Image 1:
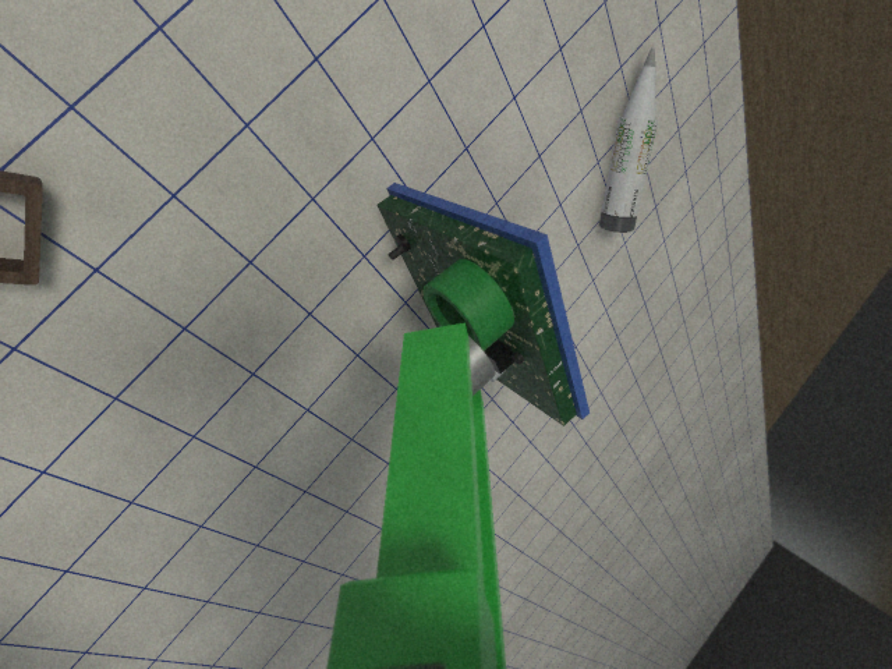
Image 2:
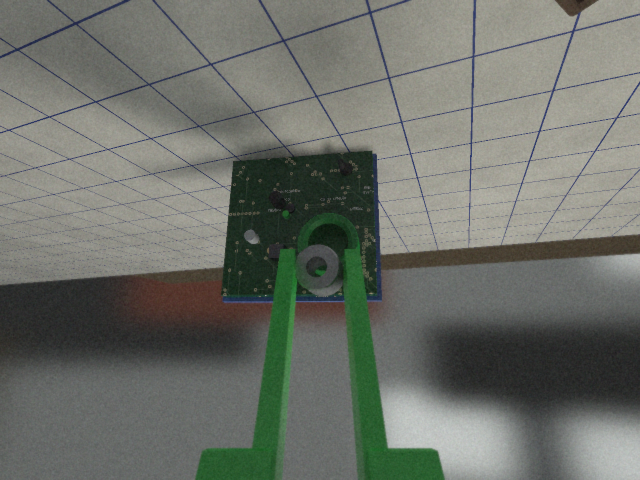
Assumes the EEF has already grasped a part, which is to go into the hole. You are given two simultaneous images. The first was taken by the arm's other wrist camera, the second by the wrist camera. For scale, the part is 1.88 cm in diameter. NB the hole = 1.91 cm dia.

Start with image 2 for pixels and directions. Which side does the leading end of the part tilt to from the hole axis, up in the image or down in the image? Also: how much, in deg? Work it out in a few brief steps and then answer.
Leading end at (323,274)
10 mm back along its center line: (319,269)
If it were straight, that would be at (320,270)
The difference has a component of 0.2 px up in the image
At about 2.39 px/mm, that's 0.2 / 2.39 = 0.1 mm
Its tail end leans asin(0.1 / 10) = 1° that way, so its leading end points down in the image
Answer: down, 1 degree
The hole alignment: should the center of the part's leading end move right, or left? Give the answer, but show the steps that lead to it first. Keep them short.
Leading end at (323,274), hole at (327,241)
Gap along the axis ≈ 4.7 mm
Pushed straight in, it lands at (325,276)
Its miss has a component of 2.0 px left
Scale that way ≈ 2.17 px/mm
Offset = 2.0 / 2.17 = 0.9 mm
Answer: right
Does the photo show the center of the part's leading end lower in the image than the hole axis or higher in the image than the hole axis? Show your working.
Leading end at (323,274), hole at (327,241)
Gap along the axis ≈ 4.7 mm
Pushed straight in, it lands at (325,276)
Its miss has a component of 35.2 px down in the image
Scale that way ≈ 2.13 px/mm
Offset = 35.2 / 2.13 = 16.5 mm
Answer: lower
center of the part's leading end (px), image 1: (473,352)
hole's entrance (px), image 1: (451,321)
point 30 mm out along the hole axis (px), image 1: (379,380)
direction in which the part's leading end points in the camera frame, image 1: [0.73, -0.63, 0.25]
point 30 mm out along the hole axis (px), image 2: (315,219)
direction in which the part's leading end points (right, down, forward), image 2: [0.20, 0.29, 0.94]
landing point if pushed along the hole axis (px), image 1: (484,343)
